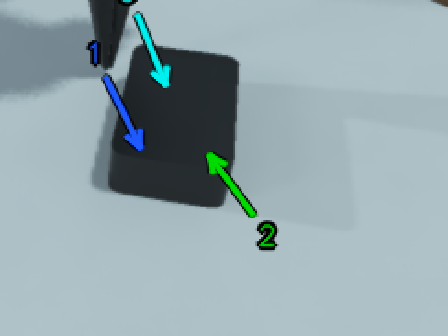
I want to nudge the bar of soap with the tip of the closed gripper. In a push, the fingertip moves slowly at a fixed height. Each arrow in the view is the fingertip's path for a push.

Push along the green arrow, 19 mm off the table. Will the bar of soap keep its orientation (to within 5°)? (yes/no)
yes
